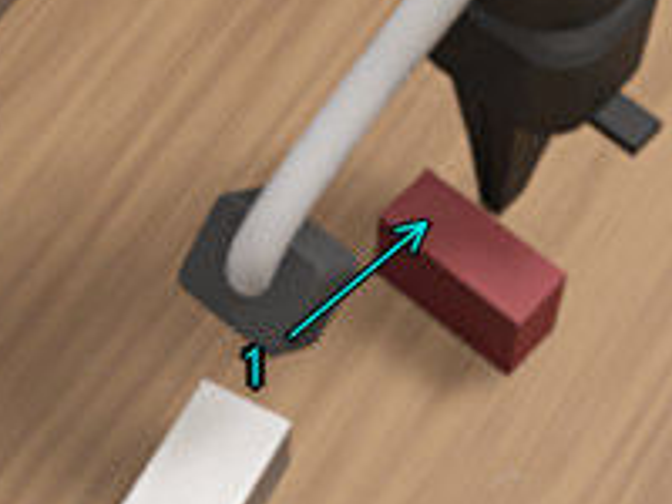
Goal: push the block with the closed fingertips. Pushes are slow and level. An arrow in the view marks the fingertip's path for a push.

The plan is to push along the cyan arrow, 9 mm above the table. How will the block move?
It slides, and turns clockwise by about 45° (seen from above).
